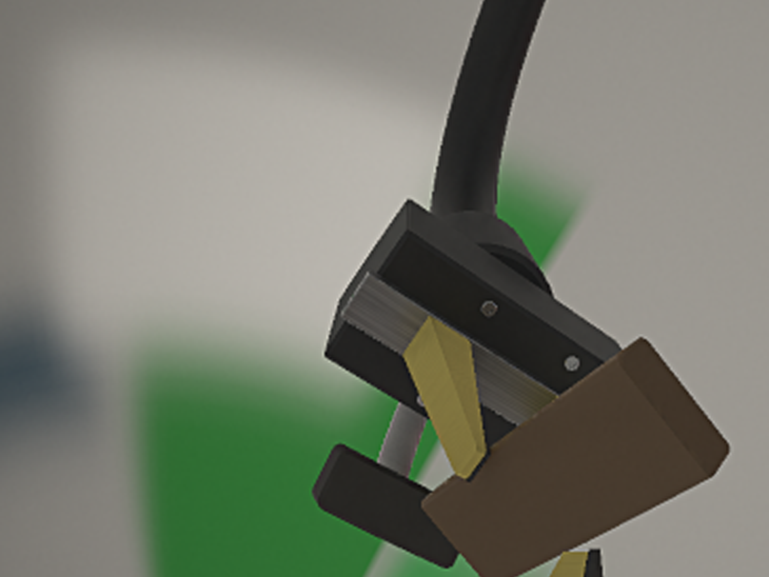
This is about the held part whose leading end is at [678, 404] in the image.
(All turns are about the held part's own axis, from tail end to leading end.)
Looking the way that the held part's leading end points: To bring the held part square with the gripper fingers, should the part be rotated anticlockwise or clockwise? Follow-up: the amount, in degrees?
27 degrees clockwise
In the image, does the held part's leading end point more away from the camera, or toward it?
Toward
